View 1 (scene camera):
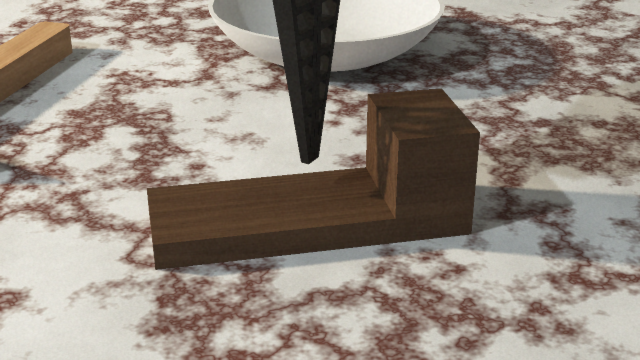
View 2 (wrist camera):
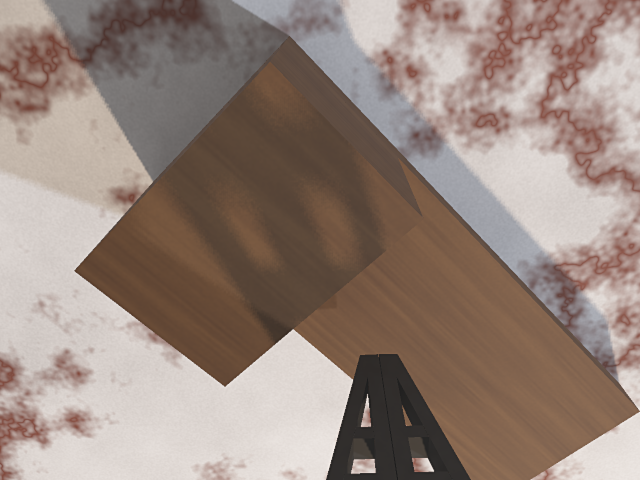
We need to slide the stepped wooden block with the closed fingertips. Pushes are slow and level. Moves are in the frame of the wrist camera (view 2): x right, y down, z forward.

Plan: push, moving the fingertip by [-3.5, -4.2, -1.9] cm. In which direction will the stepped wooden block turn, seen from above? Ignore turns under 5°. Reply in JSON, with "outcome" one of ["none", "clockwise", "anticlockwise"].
{"outcome": "clockwise"}

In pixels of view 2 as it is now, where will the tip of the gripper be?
[223, 181]
